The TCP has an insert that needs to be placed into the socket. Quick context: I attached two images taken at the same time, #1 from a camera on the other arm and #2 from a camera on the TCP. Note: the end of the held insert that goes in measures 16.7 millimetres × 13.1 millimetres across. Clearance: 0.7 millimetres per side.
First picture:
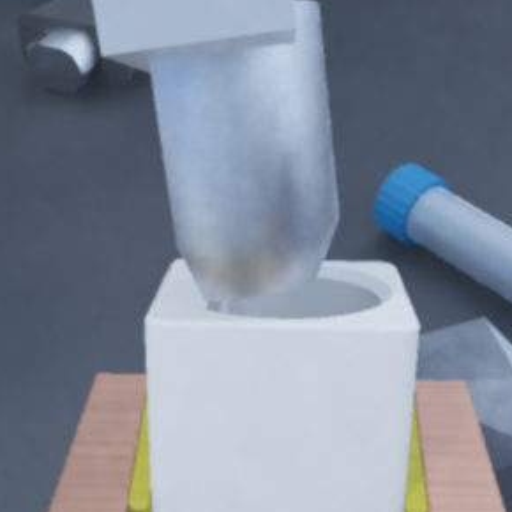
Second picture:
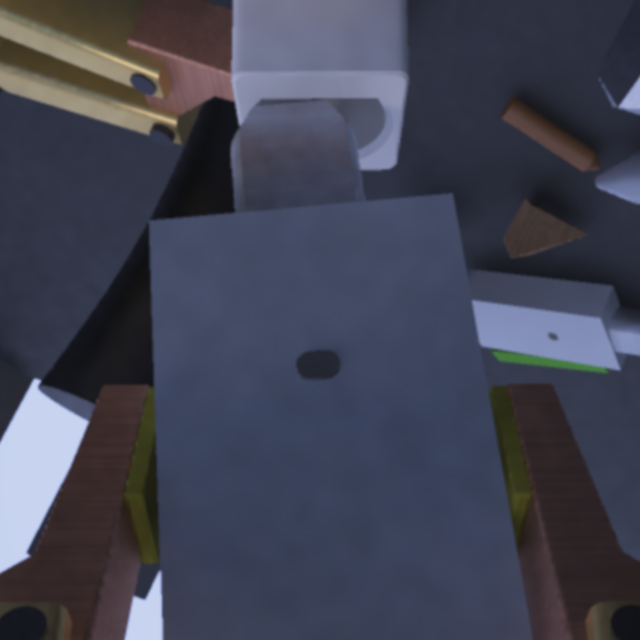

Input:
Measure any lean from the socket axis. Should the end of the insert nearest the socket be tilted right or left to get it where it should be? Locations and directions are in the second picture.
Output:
right

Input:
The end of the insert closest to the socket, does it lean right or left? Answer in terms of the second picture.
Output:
It leans left.

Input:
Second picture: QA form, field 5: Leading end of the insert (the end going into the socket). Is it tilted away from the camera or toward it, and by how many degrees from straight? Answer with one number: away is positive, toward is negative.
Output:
8°

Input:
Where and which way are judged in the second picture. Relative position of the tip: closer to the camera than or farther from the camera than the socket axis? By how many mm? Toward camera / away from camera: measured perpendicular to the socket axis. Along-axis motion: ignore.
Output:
closer, 2.9 mm

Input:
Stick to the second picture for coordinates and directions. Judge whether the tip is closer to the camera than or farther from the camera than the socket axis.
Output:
closer

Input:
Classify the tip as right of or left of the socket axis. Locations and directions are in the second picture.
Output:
left
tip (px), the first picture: [248, 286]
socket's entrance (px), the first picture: [282, 288]
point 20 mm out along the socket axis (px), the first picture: [288, 48]
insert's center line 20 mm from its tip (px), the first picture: [216, 37]
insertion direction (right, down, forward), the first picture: [-0.01, 0.91, 0.42]
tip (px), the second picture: [291, 121]
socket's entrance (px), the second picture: [320, 127]
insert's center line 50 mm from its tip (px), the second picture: [327, 471]
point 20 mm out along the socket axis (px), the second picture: [321, 262]
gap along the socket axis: 1.1 mm
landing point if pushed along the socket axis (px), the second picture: [291, 114]
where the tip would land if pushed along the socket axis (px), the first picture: [248, 299]
